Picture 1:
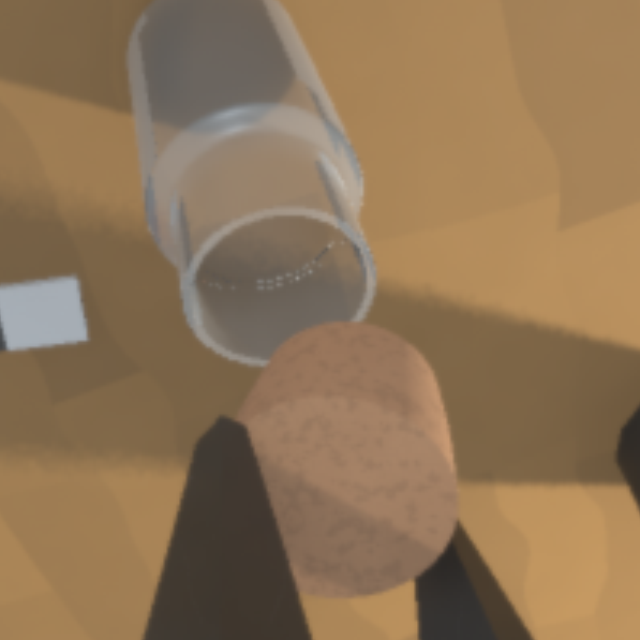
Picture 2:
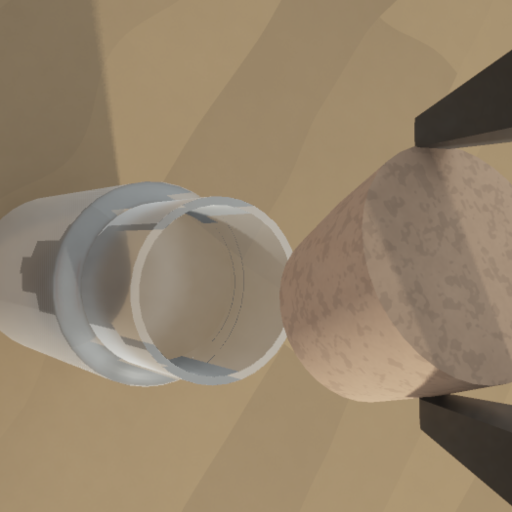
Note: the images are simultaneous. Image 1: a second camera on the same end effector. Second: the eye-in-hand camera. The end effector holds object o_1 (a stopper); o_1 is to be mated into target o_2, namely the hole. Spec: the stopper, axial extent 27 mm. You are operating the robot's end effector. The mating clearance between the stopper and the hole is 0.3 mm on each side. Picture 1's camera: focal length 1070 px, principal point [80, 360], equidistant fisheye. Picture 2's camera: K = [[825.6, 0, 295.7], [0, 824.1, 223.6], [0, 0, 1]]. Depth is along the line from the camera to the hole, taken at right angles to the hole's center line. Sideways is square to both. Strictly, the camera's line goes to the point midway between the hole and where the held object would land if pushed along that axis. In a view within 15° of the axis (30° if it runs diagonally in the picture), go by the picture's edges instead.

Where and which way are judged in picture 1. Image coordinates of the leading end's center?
[348, 403]
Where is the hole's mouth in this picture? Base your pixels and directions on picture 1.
[280, 290]
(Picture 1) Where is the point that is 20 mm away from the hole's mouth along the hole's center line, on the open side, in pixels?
[298, 359]
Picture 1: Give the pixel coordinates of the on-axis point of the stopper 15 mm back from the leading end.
[340, 456]
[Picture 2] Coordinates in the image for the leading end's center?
[358, 311]
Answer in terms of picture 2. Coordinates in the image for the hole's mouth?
[219, 290]
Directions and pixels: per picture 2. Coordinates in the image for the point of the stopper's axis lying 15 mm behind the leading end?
[415, 284]
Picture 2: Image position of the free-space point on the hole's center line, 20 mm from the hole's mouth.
[273, 296]
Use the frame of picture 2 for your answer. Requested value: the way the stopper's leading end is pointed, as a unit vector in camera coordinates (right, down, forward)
[-0.50, 0.35, 0.79]
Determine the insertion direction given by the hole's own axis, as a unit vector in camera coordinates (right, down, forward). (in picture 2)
[-0.54, 0.02, 0.84]
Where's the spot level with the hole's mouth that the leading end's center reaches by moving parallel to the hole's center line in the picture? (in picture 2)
[248, 298]
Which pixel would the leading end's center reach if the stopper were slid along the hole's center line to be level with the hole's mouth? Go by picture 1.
[308, 270]
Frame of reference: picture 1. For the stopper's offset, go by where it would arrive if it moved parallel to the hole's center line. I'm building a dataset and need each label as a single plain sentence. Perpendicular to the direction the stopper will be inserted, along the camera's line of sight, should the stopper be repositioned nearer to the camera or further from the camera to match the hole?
It should be repositioned further from the camera.
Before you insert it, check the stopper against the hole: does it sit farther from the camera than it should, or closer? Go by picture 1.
Closer
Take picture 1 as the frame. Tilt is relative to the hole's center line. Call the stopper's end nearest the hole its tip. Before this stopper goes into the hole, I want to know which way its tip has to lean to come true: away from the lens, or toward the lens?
Toward the lens
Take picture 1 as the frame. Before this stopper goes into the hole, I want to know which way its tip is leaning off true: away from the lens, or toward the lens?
Away from the lens
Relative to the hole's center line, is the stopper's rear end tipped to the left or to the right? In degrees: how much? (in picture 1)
12.9 degrees left
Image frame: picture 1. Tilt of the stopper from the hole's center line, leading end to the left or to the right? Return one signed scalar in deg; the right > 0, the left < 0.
12.9
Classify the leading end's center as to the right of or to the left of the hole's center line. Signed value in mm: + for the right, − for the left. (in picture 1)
6
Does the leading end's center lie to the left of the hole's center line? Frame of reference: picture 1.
No
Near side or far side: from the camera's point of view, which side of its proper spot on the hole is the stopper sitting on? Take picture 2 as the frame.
Far side
